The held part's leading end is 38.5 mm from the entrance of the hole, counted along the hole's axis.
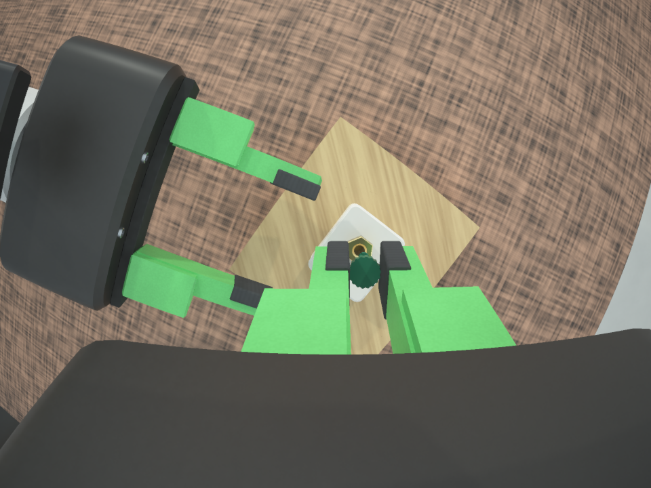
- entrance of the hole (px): (359, 251)
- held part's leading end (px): (363, 257)
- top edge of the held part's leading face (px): (363, 252)
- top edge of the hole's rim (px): (359, 245)
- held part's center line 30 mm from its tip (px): (364, 271)
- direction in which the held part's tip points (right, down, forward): [0.10, -0.14, 0.99]
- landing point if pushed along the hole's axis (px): (359, 245)
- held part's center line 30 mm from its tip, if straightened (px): (368, 271)

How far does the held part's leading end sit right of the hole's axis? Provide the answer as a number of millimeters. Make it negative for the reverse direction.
0

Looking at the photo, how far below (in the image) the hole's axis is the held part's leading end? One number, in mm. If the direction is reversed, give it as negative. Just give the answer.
-3

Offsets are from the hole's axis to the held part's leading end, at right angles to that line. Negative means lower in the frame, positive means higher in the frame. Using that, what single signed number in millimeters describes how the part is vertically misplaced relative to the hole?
+3 mm

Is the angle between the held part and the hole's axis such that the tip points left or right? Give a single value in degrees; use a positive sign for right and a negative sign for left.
3

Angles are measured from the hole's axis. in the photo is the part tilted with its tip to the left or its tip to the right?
right
